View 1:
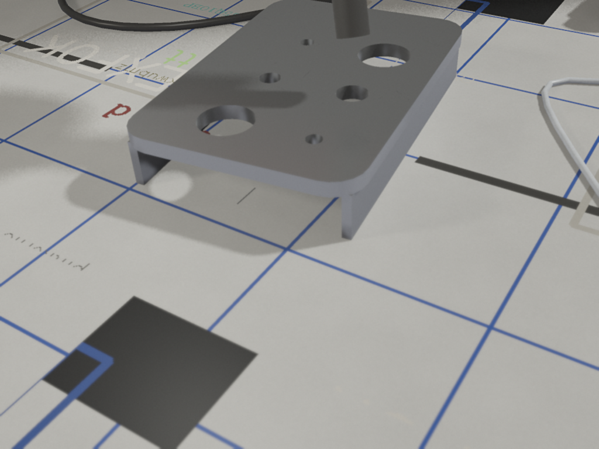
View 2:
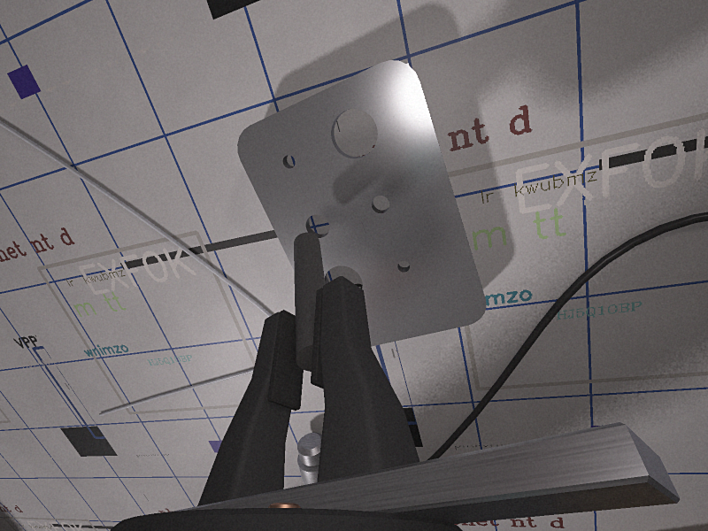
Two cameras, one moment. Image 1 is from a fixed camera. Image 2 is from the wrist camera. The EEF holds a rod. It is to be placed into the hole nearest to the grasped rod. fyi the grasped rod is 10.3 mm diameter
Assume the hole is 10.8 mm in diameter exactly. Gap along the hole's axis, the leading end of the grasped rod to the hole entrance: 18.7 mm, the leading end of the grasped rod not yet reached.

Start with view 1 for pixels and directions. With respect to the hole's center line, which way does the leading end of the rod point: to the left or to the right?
right
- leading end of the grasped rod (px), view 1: (353, 36)
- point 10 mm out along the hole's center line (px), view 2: (311, 234)
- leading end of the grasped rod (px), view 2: (306, 243)
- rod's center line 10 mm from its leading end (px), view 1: (349, 1)
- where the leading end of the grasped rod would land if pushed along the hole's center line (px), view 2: (319, 228)
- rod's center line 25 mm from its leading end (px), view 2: (309, 280)
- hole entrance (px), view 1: (352, 93)
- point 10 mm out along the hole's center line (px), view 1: (352, 64)

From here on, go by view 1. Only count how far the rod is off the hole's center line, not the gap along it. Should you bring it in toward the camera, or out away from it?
In toward the camera

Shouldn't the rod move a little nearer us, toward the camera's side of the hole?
Yes
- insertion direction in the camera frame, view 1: [0.04, 0.78, 0.63]
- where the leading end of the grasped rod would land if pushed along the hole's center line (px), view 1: (352, 91)

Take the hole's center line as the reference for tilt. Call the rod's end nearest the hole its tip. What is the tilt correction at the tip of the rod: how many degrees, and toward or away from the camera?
19.4° away from the camera

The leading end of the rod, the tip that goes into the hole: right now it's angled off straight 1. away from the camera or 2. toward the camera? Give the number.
2
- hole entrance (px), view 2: (317, 226)
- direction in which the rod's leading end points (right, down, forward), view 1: [0.14, 0.94, 0.32]
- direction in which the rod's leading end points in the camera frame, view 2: [-0.13, -0.56, 0.82]

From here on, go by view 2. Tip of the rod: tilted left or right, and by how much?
Left by 18.4°

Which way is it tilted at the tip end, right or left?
left
